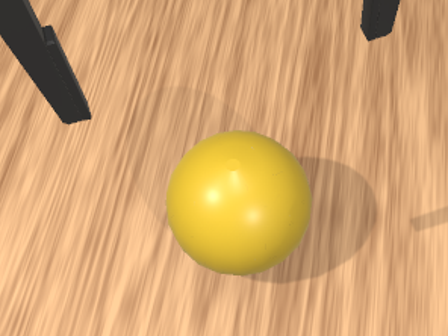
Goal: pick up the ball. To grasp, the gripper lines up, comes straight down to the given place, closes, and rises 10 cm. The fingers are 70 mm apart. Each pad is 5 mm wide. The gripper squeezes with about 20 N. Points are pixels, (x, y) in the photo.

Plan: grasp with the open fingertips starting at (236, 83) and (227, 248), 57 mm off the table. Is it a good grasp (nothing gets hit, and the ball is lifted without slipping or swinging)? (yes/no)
no
